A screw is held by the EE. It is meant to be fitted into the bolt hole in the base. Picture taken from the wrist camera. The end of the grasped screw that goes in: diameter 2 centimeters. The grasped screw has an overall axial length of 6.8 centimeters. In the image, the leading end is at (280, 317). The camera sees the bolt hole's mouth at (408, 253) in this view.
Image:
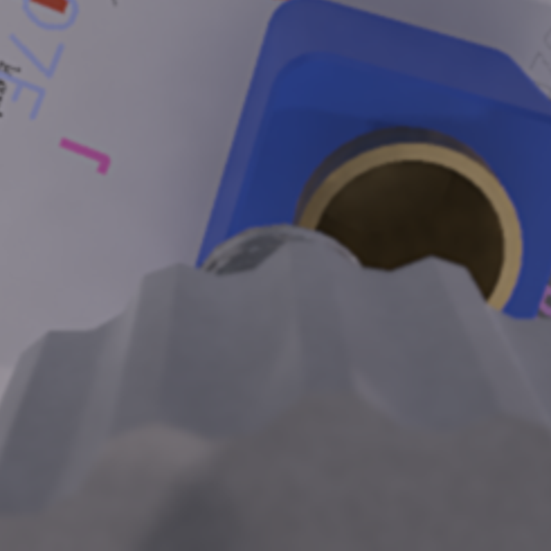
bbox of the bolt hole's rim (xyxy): [311, 160, 504, 343]
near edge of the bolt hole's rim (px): (392, 161)
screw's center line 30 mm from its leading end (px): (293, 471)
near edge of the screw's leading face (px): (263, 230)
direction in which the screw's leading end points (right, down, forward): [-0.06, -0.14, 0.99]
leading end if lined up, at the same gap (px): (423, 298)
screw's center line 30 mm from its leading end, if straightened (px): (288, 491)
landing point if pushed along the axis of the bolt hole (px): (277, 270)

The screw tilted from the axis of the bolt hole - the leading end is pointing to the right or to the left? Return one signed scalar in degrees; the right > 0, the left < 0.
-1.2

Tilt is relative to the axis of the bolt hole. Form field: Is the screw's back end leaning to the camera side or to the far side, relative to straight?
The back end leans 2.9° to the camera side.

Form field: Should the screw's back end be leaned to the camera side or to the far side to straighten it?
The back end should be leaned 2.9° to the far side.
